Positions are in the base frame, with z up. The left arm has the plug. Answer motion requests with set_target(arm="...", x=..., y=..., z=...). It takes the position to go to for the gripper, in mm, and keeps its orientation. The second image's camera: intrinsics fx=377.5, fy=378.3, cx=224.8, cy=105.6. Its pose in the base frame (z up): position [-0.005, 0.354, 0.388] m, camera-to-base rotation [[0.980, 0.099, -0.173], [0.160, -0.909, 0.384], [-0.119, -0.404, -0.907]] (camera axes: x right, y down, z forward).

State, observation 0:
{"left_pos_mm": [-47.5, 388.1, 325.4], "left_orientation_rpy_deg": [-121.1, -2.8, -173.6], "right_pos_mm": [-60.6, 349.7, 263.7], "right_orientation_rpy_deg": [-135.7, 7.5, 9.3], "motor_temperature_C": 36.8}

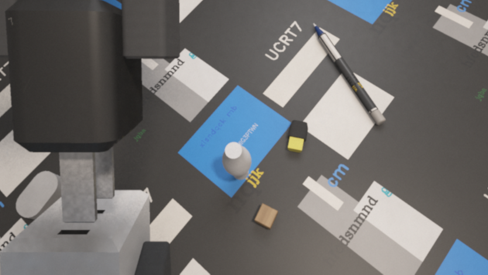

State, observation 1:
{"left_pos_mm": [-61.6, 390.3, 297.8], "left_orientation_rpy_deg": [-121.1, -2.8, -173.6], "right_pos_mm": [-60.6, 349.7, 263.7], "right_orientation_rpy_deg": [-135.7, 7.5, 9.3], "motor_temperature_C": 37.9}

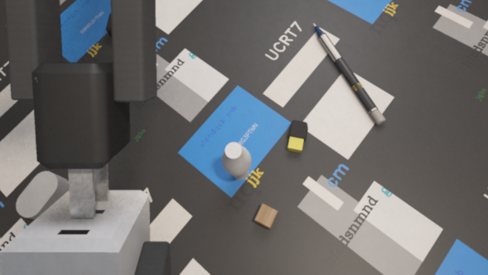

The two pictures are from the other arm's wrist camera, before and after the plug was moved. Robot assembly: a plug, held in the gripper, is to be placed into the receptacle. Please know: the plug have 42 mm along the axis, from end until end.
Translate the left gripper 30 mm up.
set_target(arm="left", x=-61.6, y=390.3, z=327.8)
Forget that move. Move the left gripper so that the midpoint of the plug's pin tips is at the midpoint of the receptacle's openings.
set_target(arm="left", x=-59.8, y=386.4, z=303.8)
